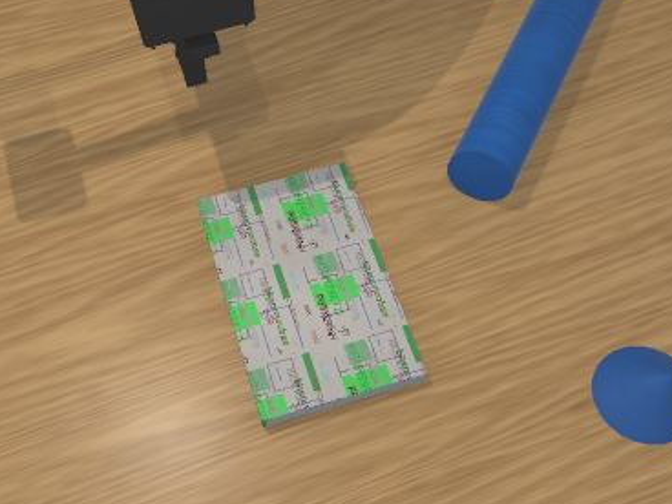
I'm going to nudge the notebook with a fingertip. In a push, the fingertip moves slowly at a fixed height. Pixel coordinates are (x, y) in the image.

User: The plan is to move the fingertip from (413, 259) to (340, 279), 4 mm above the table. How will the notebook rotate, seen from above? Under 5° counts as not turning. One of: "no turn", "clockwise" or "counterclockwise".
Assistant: no turn

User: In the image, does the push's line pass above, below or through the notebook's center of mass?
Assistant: Through it

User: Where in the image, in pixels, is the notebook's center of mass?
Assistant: (305, 287)
